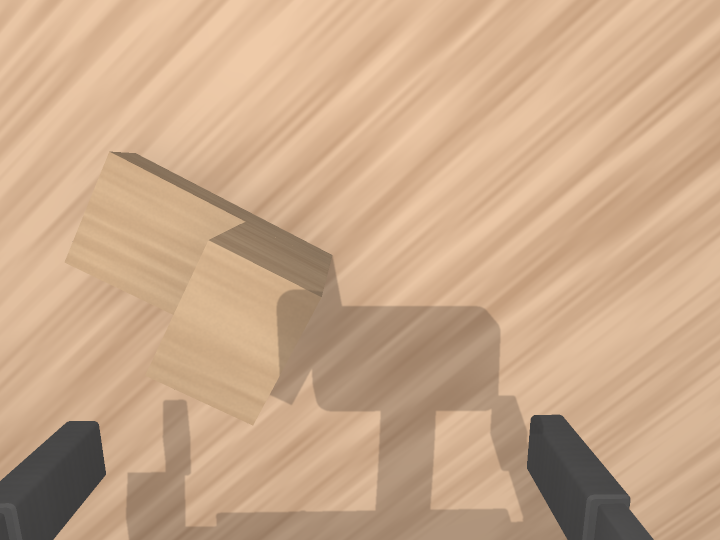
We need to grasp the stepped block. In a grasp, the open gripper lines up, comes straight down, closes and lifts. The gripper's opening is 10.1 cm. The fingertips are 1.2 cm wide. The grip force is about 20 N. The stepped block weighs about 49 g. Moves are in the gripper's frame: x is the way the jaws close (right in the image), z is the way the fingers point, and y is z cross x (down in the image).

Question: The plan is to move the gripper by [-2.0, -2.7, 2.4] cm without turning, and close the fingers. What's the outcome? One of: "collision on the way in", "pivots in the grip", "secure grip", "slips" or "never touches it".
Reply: secure grip

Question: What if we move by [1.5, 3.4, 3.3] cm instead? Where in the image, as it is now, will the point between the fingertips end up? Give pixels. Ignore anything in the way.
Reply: [373, 479]

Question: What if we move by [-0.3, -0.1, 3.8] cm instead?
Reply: [315, 373]
